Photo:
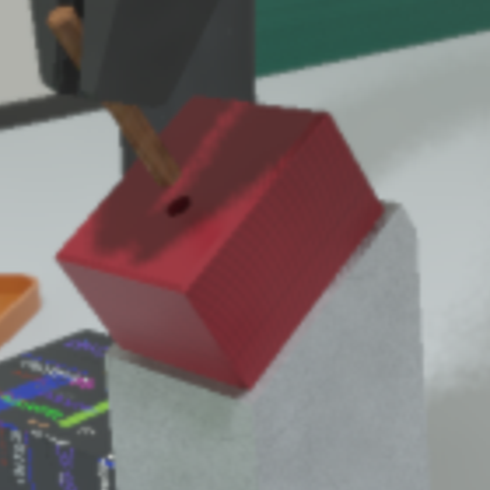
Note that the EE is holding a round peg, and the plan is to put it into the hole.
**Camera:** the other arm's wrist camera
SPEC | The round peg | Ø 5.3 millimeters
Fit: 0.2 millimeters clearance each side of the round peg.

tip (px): (170, 178)
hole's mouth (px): (179, 206)
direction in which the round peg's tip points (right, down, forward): [0.46, 0.69, 0.56]
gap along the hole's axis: 6 mm
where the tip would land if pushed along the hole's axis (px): (184, 199)
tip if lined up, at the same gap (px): (165, 185)
